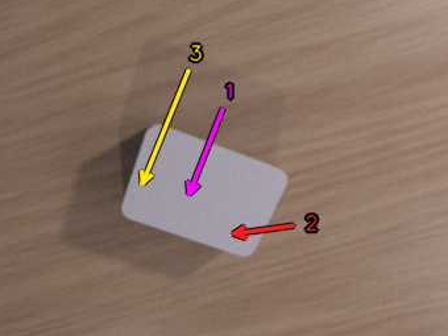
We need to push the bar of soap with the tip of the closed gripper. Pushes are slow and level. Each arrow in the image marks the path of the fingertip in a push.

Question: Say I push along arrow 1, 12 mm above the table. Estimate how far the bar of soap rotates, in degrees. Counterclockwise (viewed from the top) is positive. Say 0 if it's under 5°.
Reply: 23
